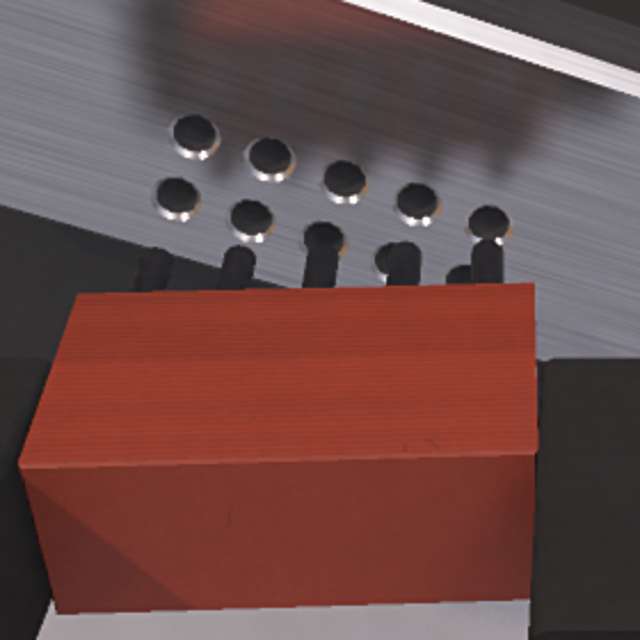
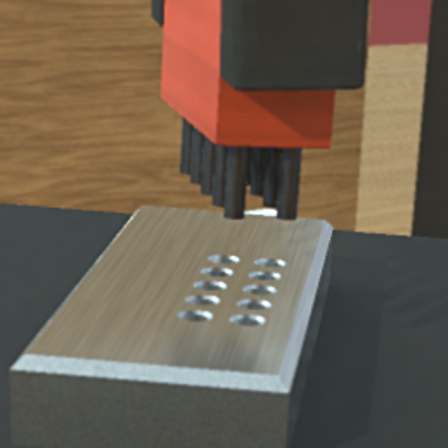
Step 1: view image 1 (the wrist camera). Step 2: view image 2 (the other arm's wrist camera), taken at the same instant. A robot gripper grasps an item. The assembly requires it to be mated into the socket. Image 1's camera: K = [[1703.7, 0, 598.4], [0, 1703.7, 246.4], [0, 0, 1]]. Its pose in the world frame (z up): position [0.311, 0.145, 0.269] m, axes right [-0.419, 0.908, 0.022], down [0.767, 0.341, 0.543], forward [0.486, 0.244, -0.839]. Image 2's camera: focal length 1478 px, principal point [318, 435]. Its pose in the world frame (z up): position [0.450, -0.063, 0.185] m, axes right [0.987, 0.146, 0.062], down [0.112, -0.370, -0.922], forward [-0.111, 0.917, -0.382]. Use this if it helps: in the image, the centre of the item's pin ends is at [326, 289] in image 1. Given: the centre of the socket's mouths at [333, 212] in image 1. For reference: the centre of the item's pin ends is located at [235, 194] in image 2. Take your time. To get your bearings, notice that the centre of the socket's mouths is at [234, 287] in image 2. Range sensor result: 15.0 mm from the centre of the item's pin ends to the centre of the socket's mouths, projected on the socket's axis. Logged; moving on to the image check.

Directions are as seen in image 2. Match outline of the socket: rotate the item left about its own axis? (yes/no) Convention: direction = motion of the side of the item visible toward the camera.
Yes

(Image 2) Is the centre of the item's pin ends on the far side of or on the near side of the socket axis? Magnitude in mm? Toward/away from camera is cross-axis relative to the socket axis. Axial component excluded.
Far side, 0.9 mm

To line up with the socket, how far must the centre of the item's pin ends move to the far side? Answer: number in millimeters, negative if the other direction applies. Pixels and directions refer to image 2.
-0.9

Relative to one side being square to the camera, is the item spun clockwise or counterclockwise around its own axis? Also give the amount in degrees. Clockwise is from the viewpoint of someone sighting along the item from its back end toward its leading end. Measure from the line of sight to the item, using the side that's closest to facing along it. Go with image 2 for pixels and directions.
Counterclockwise, 14°

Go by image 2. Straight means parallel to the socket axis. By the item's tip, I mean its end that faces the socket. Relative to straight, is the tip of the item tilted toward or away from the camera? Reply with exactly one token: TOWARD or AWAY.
TOWARD

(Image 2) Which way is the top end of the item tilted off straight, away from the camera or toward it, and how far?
Away from the camera, 2 degrees

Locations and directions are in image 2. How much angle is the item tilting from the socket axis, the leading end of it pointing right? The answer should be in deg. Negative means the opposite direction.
-1

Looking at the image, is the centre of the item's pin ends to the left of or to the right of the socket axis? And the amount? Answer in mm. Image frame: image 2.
Left, 0.6 mm

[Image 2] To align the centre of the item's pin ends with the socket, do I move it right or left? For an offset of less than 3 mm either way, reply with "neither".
neither
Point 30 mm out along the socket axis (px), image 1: [297, 385]
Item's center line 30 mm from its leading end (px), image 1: [295, 499]
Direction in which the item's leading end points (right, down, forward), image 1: [-0.04, -0.57, 0.82]
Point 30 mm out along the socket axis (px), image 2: [242, 99]
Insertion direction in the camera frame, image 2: [-0.06, 0.92, 0.38]
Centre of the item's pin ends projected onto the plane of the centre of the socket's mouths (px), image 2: [231, 285]
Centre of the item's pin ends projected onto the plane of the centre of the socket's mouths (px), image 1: [342, 209]

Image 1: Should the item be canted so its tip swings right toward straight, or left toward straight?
Right

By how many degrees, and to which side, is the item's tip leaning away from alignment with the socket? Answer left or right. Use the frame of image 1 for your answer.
2 degrees, left
